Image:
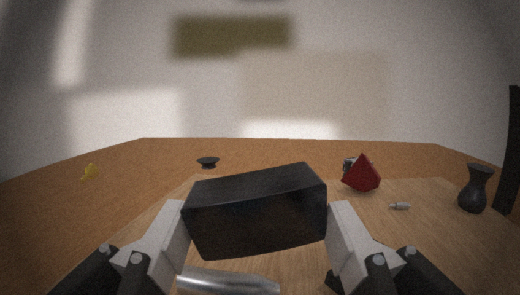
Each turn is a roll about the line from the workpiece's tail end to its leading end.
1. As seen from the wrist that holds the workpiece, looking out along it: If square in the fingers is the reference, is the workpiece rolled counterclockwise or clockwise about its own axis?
Counterclockwise
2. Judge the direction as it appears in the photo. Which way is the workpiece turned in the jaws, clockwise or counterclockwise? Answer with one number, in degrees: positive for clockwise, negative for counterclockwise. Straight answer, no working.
-10.1
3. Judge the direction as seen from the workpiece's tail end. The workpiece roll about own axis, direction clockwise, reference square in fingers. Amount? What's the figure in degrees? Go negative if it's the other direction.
-10.1
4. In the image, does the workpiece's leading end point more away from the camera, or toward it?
Away
